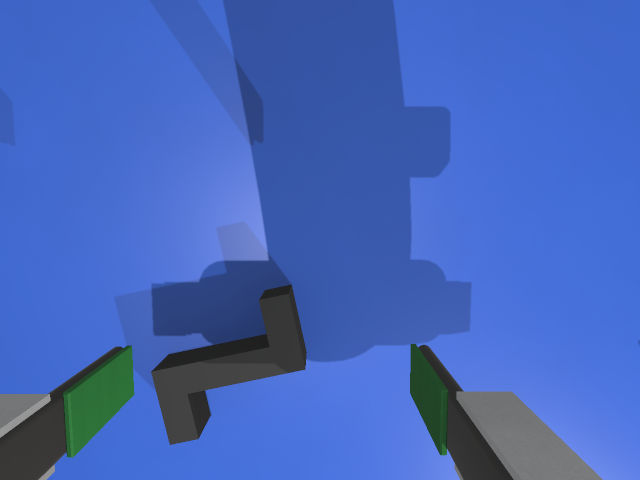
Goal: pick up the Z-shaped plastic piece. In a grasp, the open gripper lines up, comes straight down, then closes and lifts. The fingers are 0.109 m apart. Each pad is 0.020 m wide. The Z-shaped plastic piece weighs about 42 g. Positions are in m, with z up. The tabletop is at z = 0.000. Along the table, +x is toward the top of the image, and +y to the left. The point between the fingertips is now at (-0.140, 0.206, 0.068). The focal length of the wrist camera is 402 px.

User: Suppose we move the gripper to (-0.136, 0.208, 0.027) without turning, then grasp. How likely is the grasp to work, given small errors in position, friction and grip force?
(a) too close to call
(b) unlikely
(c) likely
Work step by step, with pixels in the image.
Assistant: Open fingertips: (167, 328) and (387, 327)
Their height above the table: 0.027 m
Way in: clear.
Between the pads: nothing. They close 0.003 m short of it.
Answer: b
